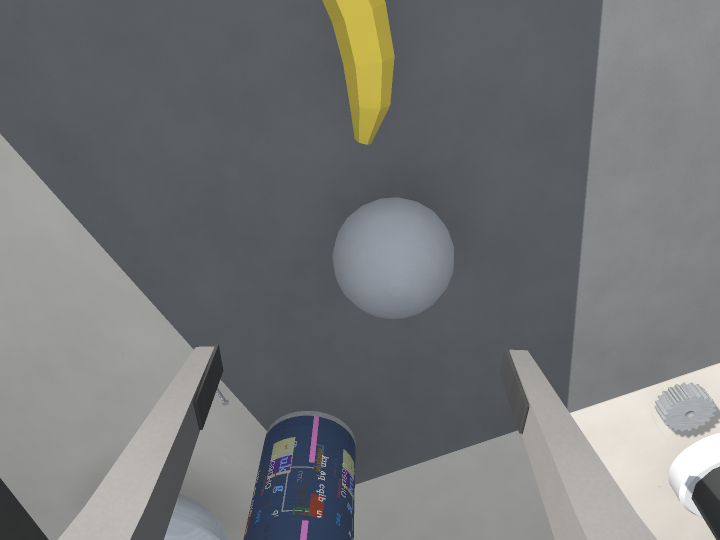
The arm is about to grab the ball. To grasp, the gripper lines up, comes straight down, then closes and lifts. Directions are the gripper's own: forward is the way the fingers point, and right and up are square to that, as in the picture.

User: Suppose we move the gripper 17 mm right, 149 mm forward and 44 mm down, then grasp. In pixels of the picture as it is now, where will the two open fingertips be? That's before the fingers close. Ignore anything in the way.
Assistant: (321, 247) and (460, 249)

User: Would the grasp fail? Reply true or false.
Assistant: false

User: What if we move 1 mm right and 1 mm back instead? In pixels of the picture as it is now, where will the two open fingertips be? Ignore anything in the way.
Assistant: (223, 358) and (504, 361)

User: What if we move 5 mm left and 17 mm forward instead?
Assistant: (217, 322) and (472, 325)

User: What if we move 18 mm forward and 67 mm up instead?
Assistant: (203, 108) and (524, 111)

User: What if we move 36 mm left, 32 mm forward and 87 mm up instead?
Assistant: (67, 15) and (384, 17)
